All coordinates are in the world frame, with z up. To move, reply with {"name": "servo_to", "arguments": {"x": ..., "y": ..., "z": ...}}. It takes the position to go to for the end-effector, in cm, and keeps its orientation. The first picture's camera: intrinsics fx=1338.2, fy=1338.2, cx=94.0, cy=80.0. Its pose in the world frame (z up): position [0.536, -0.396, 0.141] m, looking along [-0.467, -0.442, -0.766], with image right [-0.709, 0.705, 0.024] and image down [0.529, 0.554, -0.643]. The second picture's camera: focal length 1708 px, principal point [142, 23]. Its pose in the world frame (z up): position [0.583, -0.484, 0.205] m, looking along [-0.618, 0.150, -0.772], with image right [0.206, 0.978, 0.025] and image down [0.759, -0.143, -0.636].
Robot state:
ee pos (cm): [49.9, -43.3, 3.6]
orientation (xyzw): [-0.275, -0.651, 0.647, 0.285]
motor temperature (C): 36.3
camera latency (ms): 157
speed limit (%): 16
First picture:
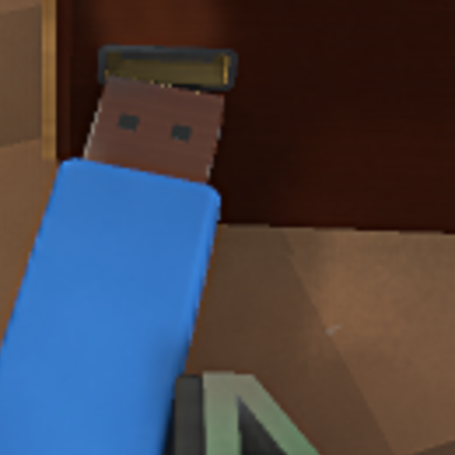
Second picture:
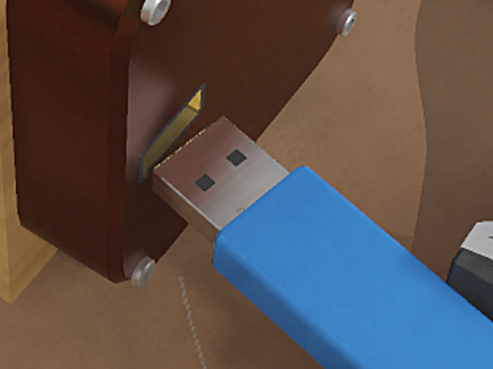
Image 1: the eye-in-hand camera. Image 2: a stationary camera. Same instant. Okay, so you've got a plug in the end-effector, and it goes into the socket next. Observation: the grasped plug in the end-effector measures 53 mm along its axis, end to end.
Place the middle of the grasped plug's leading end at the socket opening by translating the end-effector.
{"name": "servo_to", "arguments": {"x": 49.7, "y": -43.5, "z": 3.8}}
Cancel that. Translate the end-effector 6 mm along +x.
{"name": "servo_to", "arguments": {"x": 50.5, "y": -43.3, "z": 3.6}}
